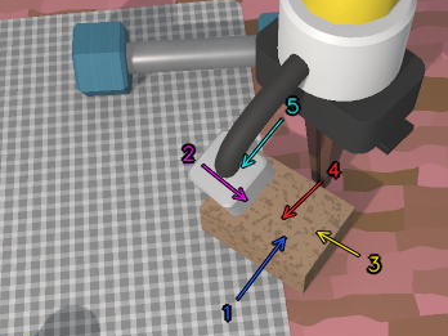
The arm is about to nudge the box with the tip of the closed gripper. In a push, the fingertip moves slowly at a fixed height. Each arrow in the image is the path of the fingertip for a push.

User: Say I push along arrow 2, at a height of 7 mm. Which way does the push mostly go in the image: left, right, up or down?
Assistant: right

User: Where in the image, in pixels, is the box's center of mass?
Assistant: (276, 218)

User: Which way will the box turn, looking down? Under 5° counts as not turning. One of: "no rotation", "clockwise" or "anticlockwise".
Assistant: no rotation
